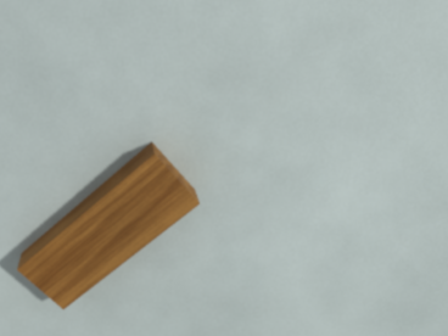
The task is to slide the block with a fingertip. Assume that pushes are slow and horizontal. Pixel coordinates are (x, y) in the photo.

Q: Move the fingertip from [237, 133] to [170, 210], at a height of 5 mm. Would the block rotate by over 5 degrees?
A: Yes
